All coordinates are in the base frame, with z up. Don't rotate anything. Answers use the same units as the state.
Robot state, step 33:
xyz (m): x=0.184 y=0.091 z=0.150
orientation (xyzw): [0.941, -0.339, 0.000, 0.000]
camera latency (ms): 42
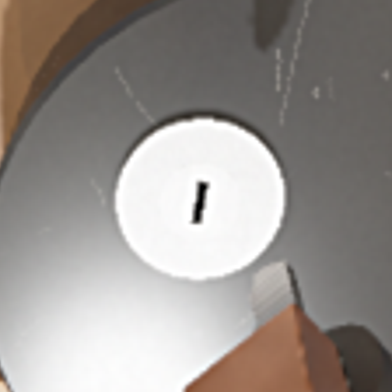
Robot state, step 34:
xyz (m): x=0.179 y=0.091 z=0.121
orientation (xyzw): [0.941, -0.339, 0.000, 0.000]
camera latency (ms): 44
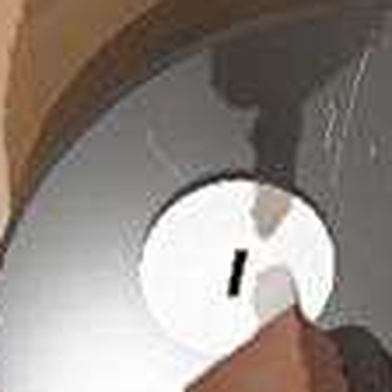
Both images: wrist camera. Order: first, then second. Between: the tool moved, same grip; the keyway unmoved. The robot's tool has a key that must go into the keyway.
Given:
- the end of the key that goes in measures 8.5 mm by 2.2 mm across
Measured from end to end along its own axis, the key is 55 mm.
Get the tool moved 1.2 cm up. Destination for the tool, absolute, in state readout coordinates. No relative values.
x=0.179 y=0.091 z=0.133
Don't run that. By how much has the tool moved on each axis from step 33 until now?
x=-0.005 y=0.000 z=-0.029
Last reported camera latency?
44 ms
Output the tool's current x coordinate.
0.179
